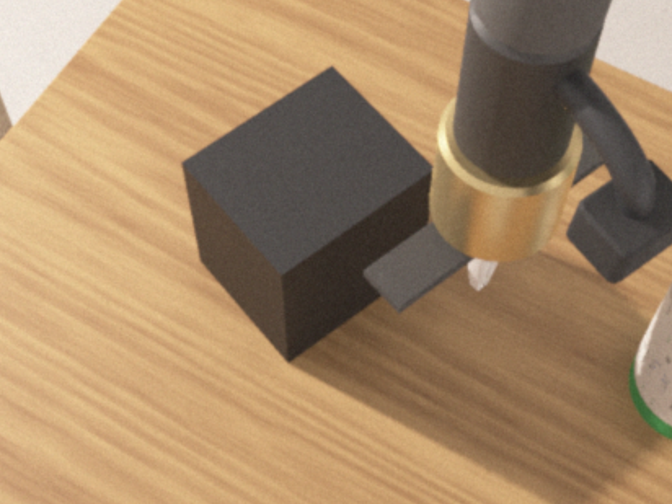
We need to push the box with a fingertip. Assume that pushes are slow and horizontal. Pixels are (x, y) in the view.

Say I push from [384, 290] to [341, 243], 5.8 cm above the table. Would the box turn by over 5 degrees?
No
